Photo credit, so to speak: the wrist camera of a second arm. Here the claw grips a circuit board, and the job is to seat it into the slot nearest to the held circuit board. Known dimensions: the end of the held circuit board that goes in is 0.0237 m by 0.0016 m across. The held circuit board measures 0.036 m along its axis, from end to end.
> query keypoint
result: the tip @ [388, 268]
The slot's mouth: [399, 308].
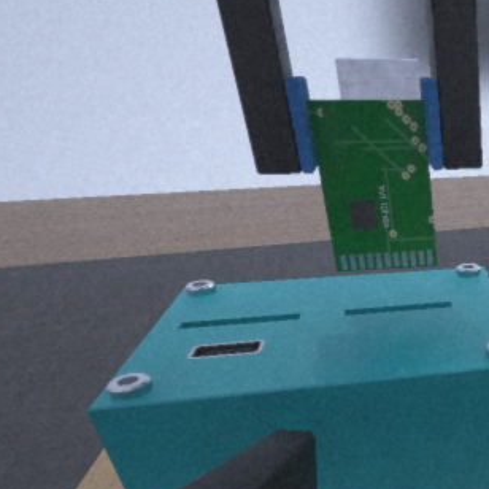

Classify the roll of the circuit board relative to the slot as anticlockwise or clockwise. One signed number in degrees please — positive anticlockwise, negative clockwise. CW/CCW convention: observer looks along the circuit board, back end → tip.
0
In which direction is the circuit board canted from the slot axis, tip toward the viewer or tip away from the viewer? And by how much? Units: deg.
0 deg
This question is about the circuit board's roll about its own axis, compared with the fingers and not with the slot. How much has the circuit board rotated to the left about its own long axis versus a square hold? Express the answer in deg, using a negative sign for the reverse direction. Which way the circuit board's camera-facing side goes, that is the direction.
0
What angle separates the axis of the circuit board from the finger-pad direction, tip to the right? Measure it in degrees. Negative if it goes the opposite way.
0
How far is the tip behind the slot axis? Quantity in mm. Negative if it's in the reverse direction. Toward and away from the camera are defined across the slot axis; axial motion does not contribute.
+4
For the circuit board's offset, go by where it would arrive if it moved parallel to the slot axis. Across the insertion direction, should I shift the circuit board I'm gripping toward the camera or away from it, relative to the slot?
I should shift it toward the camera.
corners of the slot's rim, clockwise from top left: [344, 309], [450, 301], [452, 307], [343, 315]
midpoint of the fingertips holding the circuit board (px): [374, 165]
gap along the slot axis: 9 mm
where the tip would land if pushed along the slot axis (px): [392, 302]
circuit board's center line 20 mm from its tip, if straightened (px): [376, 181]
